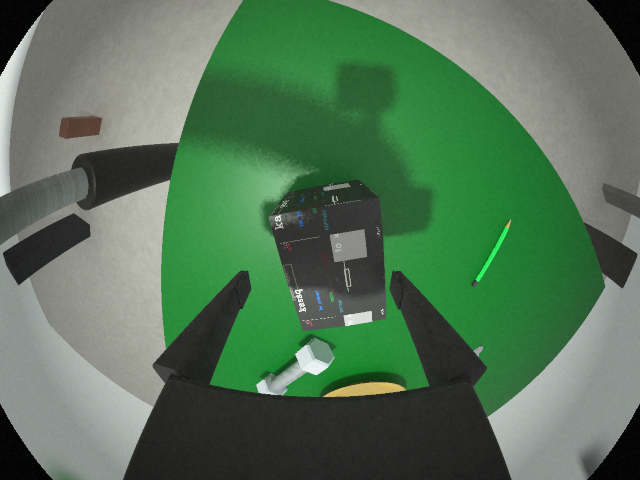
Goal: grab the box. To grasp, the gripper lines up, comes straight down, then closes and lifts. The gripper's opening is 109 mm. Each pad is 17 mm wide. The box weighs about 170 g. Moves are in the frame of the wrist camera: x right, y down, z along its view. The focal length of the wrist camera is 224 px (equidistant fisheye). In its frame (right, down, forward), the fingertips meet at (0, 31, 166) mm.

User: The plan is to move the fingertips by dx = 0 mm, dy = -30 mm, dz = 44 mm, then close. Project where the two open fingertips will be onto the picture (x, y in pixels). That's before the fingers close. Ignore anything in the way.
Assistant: (263, 240) and (377, 240)

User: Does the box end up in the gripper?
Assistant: Yes.

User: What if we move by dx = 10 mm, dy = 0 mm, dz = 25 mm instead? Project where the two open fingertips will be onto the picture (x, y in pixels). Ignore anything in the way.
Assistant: (269, 275) and (392, 274)

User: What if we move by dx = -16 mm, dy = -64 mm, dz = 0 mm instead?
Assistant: (231, 197) and (371, 196)

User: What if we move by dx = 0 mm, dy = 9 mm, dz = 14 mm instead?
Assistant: (255, 287) and (385, 287)

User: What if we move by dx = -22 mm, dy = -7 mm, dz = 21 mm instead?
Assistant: (233, 266) and (358, 267)

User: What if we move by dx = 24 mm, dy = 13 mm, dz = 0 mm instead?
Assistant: (279, 297) and (417, 294)

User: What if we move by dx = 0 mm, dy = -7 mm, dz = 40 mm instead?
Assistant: (262, 264) and (378, 265)

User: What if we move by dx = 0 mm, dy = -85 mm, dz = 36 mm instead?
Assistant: (262, 182) and (377, 182)

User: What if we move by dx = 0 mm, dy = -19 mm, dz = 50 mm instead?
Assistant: (264, 252) and (375, 252)
